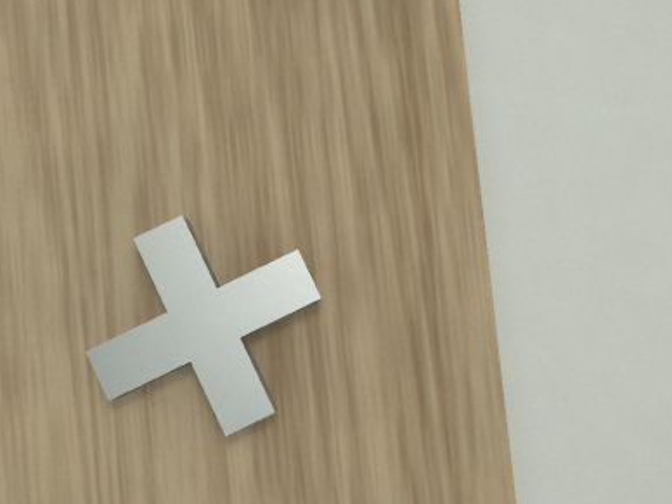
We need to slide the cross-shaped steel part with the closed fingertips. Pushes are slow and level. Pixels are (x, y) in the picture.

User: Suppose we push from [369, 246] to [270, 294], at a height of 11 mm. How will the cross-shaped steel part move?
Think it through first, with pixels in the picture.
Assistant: In the picture, it goes mostly left.
The center of mass is at [206, 325].
The push's line passes through the center of mass.
Pushing left, through the center of mass, slides it with almost no turn.
Answer: It slides along with almost no turn.
